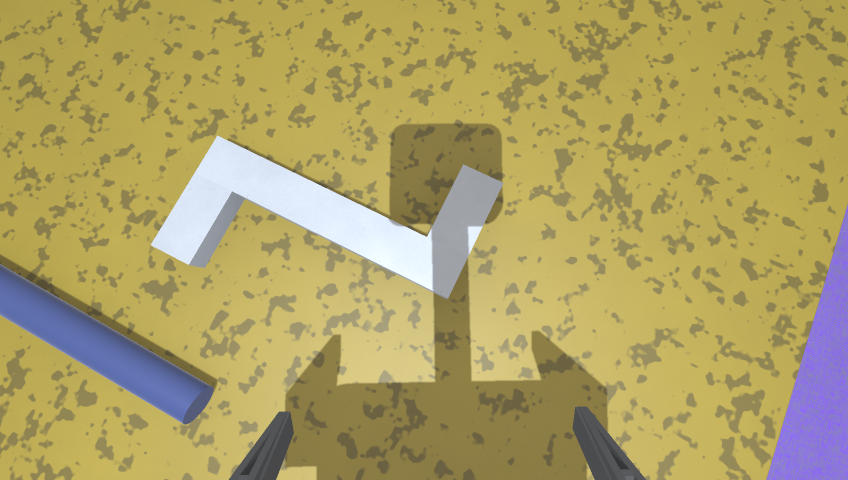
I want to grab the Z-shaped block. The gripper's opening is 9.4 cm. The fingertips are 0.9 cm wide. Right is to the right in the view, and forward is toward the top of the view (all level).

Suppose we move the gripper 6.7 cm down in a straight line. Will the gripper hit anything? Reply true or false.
false
